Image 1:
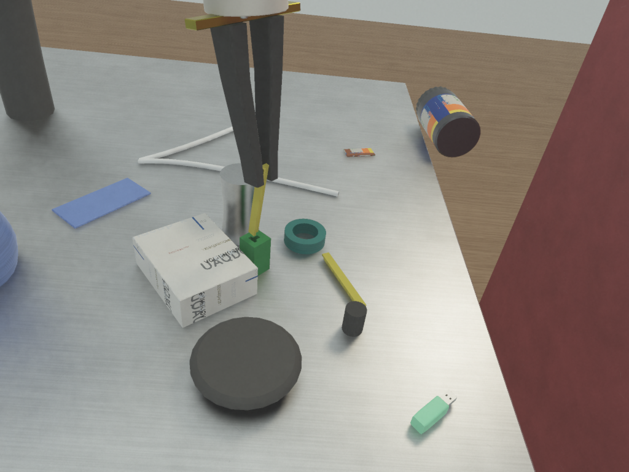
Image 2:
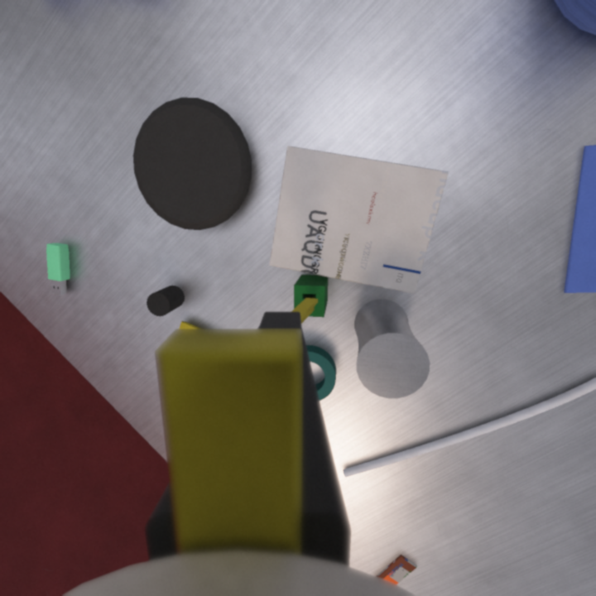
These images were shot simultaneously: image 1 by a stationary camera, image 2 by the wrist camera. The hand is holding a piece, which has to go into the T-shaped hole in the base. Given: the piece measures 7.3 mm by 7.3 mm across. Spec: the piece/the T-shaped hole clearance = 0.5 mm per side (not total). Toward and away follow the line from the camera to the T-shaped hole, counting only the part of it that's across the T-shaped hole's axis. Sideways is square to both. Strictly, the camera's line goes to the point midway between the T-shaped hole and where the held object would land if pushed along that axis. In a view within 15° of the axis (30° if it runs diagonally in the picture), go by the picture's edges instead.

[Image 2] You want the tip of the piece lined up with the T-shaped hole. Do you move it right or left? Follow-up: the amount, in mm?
2.6 mm left

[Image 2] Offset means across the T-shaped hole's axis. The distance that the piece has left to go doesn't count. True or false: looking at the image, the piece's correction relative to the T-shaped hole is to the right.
False

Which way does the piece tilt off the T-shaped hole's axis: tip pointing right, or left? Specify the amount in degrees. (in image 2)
8° right

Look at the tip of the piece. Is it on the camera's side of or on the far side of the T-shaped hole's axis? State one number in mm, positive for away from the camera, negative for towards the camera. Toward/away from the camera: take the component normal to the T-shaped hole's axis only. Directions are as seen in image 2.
0.1
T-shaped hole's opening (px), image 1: (255, 238)
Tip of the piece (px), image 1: (254, 232)
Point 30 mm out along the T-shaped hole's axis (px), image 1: (255, 210)
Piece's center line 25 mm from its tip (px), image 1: (257, 211)
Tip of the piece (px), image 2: (312, 304)
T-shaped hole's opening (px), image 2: (309, 300)
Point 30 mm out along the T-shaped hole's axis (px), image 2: (303, 314)
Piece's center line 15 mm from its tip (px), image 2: (305, 310)
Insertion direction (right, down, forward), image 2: [0.15, -0.26, 0.95]
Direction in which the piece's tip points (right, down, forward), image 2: [0.29, -0.24, 0.93]
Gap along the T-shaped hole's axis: 4.8 mm
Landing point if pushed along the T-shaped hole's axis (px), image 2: (312, 302)
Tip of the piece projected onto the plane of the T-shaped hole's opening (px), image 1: (254, 236)
